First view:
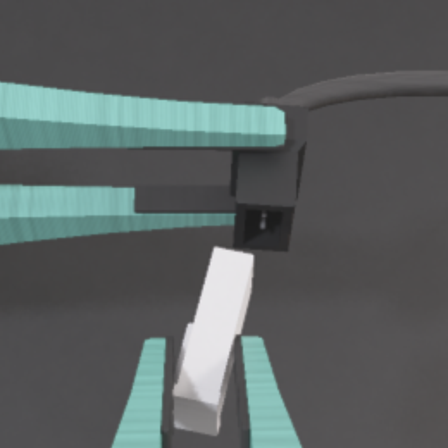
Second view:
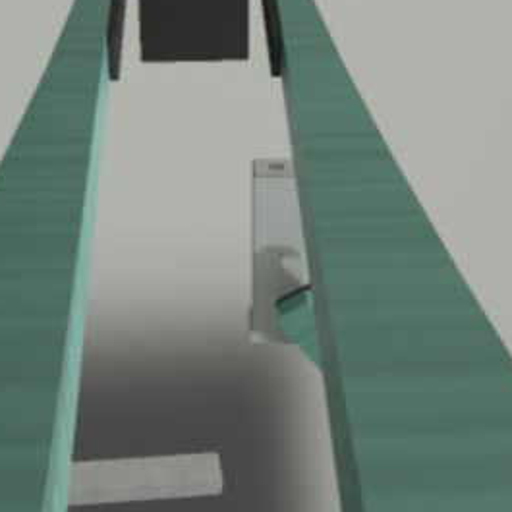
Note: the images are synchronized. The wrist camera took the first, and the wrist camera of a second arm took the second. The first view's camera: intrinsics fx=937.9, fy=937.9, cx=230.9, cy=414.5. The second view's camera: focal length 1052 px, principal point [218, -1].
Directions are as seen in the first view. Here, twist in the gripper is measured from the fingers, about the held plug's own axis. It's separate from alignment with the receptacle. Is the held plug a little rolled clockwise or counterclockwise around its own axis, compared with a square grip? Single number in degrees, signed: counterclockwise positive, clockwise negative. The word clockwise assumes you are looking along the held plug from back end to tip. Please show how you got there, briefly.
Across its tip, its midline runs from [214, 264] to [252, 272]
Square in the fingers, that would run from [214, 264] to [252, 272]
So it's rolled about 0°
Answer: 0
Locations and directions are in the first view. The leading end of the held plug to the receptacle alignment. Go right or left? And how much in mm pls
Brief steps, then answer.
Tip at [233, 268], receptacle at [262, 228]
Gap along the axis ≈ 18.7 mm
Pushed straight in, it lands at [240, 180]
Its miss has a component of 25.8 px left
Scale that way ≈ 5.34 px/mm
Offset = 25.8 / 5.34 = 4.8 mm
Answer: right, 4.8 mm
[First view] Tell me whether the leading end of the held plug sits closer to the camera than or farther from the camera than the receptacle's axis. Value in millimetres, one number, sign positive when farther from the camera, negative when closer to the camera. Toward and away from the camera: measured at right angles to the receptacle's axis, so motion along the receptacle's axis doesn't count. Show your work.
The first view: tip at [233, 268], receptacle at [262, 228]
The second view: tip at [289, 166], receptacle at [194, 45]
Let g be the gap along the axis, d the offset away from the first view's camera, and s the offset to the right in the first view
s ≈ -4.8 mm
In the first view it looks 7.0 mm out along the axis: 0.82 g + 0.57 d + 0.01 s = 7.0
In the second view it looks 14.4 mm across the axis (right is positive): -1.0 d + 0.01 s = 14.4
Solving: g = 18.6 mm, d = -14.4 mm
Answer: -14.4
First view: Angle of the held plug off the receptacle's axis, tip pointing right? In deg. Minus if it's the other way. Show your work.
Tip at [233, 268]
20 mm back along its center line: [207, 370]
If it were straight, that would be at [225, 372]
The difference has a component of 18.7 px left
At about 6.1 px/mm, that's 18.7 / 6.1 = 3.1 mm
Its back end leans asin(3.1 / 20) = 9° that way, so its tip points right
Answer: 9
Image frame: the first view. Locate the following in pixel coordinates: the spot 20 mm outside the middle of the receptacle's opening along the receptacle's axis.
[257, 318]
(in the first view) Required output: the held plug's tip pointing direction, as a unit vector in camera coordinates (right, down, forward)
[0.22, -0.89, 0.39]
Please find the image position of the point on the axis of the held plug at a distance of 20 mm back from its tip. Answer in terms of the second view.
[289, 281]
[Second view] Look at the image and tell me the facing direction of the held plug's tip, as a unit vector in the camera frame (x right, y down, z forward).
[-0.01, -0.96, -0.27]
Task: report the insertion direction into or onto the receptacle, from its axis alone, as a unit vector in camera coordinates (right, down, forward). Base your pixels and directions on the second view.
[-0.01, -0.91, -0.41]
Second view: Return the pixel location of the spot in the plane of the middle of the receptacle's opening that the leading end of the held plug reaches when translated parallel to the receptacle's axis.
[292, 59]
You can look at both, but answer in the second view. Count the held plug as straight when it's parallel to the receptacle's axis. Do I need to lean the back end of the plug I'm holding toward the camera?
No.
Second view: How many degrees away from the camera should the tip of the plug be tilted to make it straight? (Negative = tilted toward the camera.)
-9°
